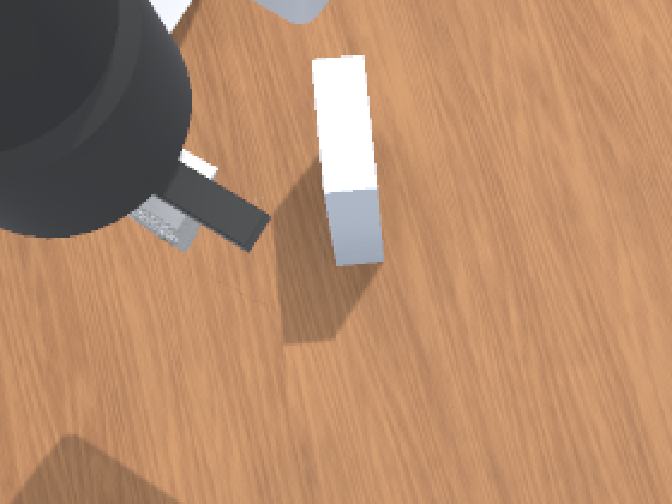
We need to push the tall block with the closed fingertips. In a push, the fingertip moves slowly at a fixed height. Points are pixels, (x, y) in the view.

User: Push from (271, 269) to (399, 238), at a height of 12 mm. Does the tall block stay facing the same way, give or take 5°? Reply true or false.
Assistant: false
